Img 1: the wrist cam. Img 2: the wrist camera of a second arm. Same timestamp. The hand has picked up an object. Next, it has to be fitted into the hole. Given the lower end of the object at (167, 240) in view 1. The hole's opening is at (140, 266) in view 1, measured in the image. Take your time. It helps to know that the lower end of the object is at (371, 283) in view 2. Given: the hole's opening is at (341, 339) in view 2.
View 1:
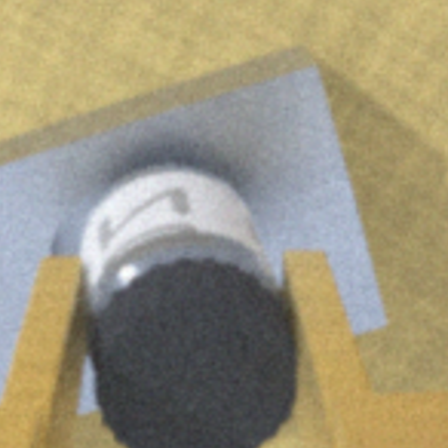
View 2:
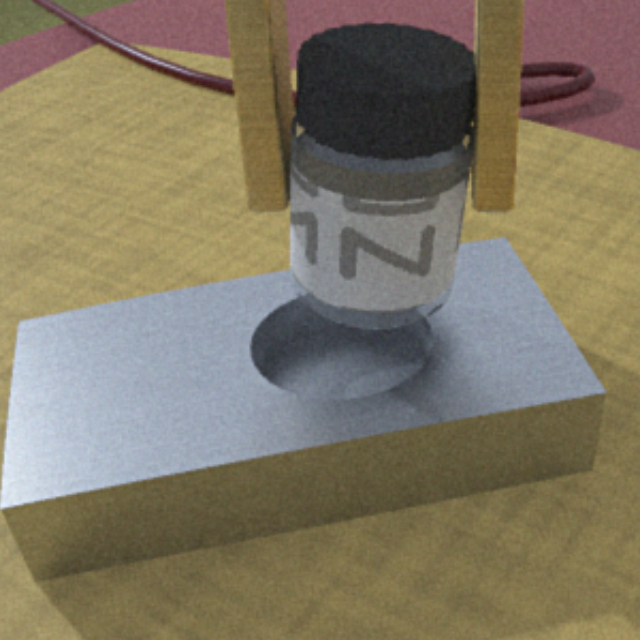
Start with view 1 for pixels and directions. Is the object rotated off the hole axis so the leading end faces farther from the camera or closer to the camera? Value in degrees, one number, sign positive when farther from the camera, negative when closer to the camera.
-3
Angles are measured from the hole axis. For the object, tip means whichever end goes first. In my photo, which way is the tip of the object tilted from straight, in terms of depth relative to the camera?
Toward the camera
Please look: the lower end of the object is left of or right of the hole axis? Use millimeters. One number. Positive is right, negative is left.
5
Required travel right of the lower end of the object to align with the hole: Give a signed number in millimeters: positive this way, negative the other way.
-5
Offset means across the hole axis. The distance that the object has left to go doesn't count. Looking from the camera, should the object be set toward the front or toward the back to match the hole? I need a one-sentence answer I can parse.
It should be set toward the back.
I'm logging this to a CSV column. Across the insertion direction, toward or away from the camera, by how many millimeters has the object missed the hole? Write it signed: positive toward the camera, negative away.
9
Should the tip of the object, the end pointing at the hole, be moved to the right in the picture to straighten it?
Yes
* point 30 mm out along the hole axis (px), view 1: (135, 337)
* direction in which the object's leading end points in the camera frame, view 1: [-0.13, -0.50, 0.86]
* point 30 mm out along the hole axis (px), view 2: (331, 206)
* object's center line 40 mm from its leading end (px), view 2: (385, 102)
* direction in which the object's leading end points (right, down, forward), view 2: [-0.09, 0.65, 0.75]
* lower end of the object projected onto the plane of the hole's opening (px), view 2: (372, 314)
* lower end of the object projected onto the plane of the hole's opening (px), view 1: (167, 225)
